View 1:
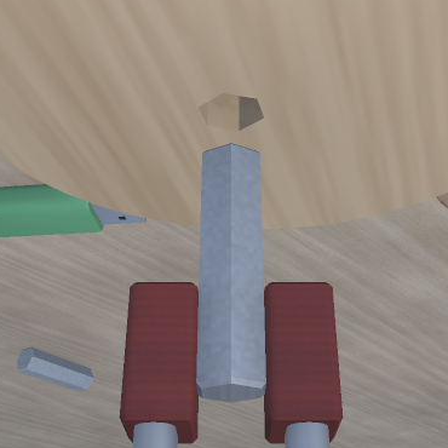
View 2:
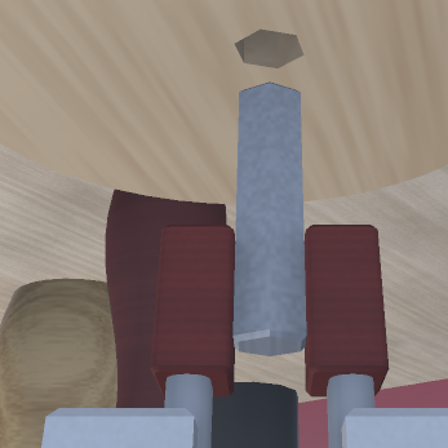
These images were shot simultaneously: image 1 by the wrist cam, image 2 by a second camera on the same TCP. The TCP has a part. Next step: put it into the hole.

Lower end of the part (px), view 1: [231, 158]
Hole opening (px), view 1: [231, 112]
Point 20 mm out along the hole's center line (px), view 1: [231, 229]
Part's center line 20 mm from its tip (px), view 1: [231, 285]
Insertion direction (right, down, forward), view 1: [0.00, -0.80, 0.61]
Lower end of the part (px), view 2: [269, 97]
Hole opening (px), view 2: [269, 49]
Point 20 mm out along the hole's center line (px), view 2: [269, 173]
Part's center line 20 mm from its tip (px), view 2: [269, 232]
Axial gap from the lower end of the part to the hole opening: 8.2 mm
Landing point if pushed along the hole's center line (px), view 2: [269, 49]
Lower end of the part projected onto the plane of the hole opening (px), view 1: [231, 112]
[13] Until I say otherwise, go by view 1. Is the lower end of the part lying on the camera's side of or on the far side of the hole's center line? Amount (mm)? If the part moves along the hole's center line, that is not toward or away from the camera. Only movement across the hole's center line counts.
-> 0.0 mm
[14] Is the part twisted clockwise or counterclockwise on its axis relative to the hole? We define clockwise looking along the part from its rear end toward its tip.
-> Clockwise
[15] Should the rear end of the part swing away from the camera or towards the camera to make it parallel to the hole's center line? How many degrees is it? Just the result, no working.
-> 0°
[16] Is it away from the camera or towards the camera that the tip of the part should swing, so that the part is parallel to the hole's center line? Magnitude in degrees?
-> 0°
